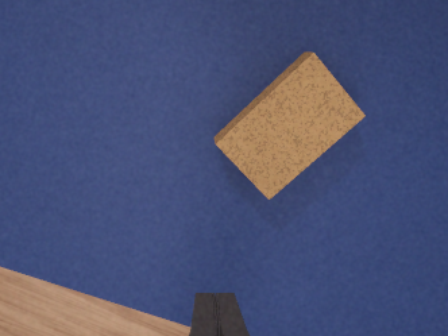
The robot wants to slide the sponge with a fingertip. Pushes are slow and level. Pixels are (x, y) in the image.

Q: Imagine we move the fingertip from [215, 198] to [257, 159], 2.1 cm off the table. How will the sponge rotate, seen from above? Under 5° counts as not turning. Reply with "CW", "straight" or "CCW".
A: straight
